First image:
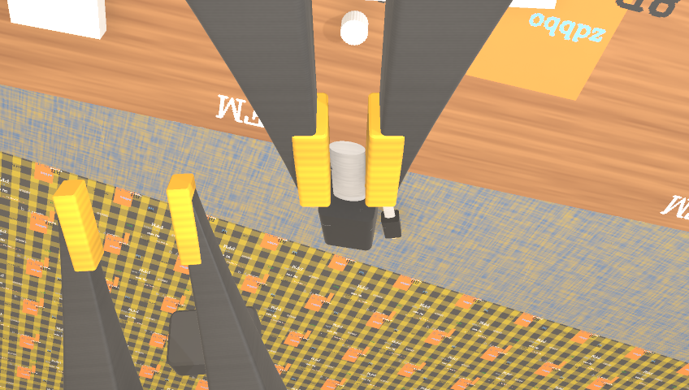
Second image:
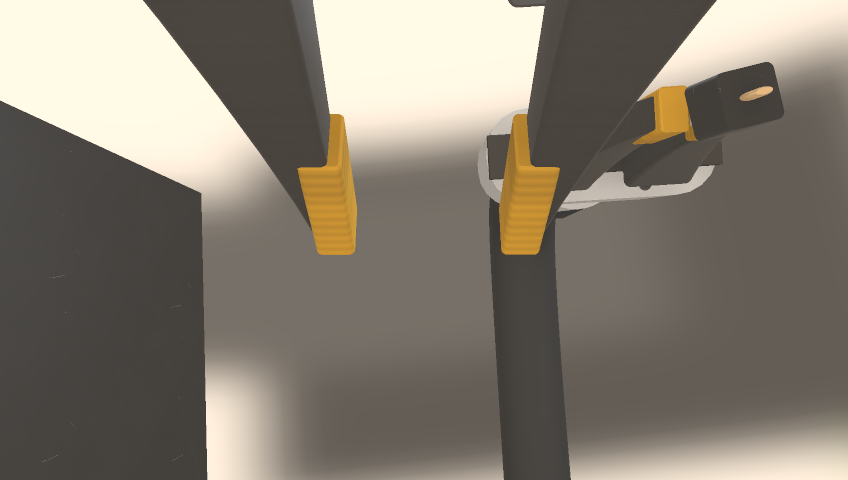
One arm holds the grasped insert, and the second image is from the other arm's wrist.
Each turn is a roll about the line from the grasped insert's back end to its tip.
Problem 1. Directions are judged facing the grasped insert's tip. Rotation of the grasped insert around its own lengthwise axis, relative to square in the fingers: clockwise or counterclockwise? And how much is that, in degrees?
Counterclockwise, 10 degrees
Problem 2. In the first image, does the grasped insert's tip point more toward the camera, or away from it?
Away
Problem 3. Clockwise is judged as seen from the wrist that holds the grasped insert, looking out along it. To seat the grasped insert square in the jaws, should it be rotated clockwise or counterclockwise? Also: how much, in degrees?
Counterclockwise, 10 degrees
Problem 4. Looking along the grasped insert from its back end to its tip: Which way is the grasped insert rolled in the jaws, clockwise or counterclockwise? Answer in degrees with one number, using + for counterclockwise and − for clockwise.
-10
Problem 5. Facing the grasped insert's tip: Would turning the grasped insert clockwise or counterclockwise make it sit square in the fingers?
Clockwise
